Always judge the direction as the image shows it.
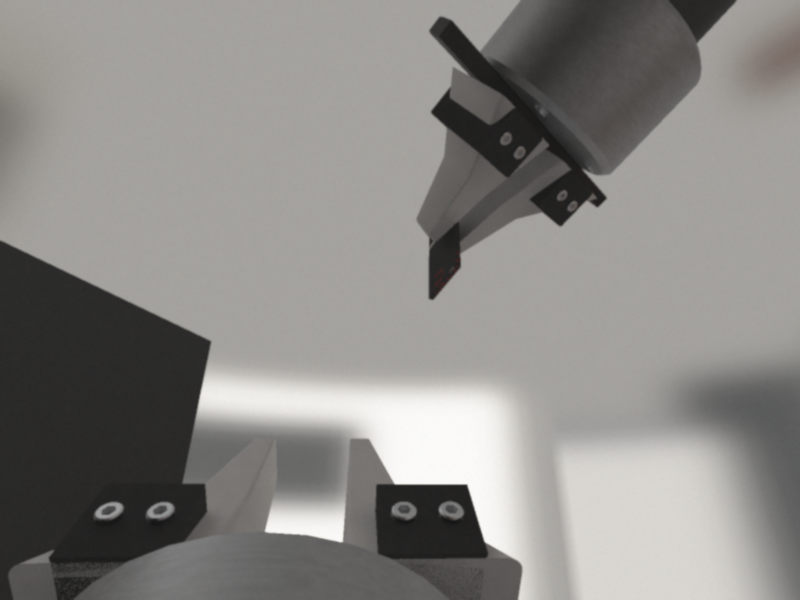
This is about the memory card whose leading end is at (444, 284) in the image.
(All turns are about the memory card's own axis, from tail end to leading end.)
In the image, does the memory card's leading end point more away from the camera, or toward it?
Toward
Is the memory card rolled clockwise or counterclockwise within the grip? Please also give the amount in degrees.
Counterclockwise, 25 deg
